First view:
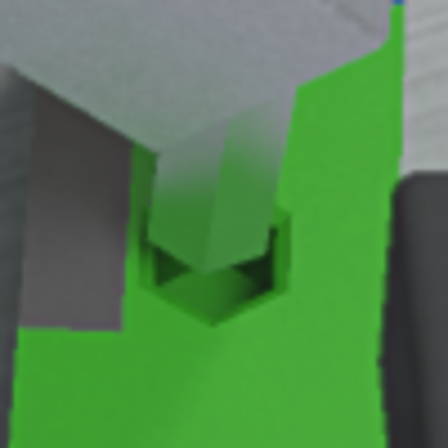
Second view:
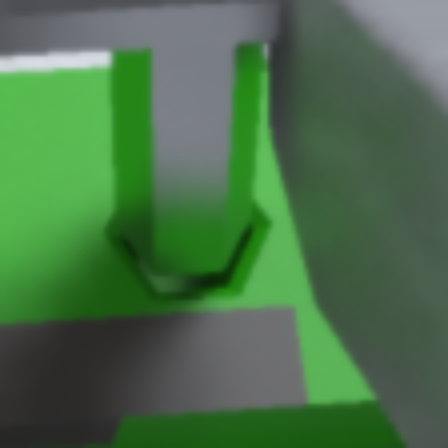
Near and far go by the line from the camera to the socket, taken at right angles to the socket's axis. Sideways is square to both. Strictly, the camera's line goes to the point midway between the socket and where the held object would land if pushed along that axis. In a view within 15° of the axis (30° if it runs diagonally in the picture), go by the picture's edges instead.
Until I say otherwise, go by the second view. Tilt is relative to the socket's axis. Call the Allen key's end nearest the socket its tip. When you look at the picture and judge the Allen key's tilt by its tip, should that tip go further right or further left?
The tip should go further left.
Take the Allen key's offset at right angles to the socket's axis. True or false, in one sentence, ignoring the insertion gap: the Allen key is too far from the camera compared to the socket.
False, it is not too far from the camera.
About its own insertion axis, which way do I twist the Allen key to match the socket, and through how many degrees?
Counterclockwise, through 2.8 degrees.
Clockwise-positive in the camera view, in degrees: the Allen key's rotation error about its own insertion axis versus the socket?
2.8°
